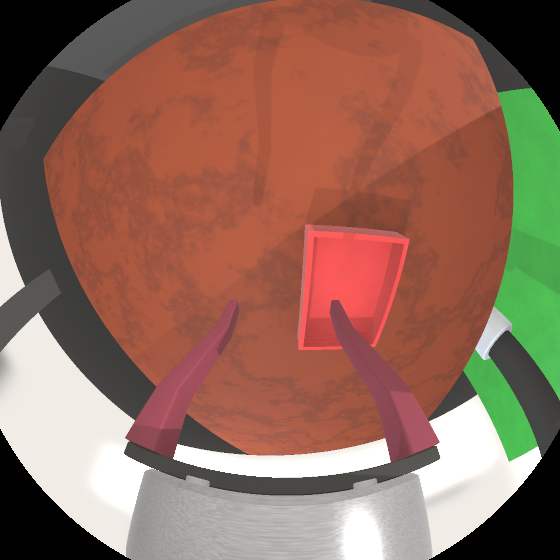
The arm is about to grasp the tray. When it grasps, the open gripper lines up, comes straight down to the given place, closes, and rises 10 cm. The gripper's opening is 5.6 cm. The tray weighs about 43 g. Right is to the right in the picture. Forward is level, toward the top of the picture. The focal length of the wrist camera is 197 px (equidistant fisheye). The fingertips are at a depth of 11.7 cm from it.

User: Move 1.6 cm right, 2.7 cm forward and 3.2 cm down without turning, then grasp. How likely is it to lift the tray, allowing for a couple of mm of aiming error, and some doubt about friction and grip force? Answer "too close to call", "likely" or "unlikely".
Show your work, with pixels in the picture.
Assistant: Open fingertips: (268, 246) and (347, 248)
Their height above the table: 1.2 cm
Way in: clear.
The fingers overlap it by 0.8 cm from their tips.
Width at the pads: 0.3 cm
Once gripped, the pads press on it head-on.
Weight: about 43 g
Center of mass: (347, 292), 5.3 cm horizontally from the middle of where it's gripped
The pads can hold that.
Answer: likely

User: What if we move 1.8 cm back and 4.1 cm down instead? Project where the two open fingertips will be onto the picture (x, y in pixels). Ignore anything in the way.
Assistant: (250, 294) and (318, 295)

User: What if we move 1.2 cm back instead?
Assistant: (240, 321) and (327, 321)

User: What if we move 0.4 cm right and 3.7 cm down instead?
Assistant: (253, 278) and (325, 278)
